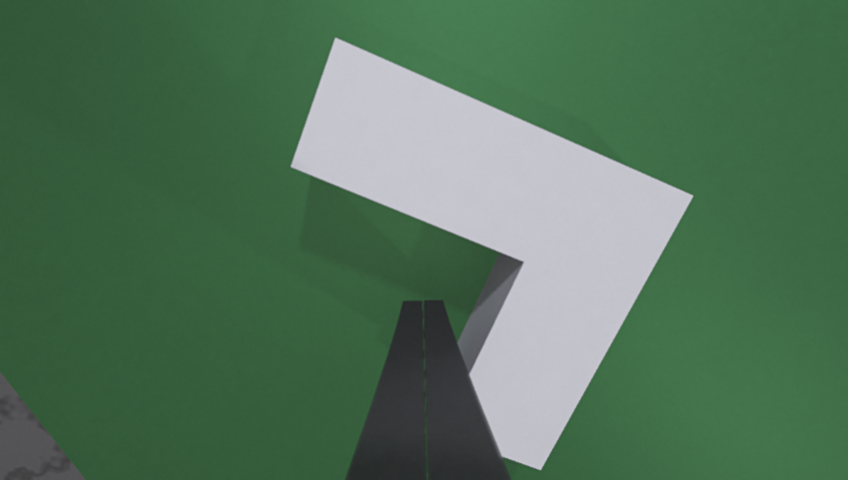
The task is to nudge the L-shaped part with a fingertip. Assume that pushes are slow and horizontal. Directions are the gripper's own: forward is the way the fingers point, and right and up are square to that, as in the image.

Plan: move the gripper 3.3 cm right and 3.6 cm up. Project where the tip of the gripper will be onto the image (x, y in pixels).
(559, 186)

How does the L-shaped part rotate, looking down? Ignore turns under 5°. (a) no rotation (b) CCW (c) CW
a
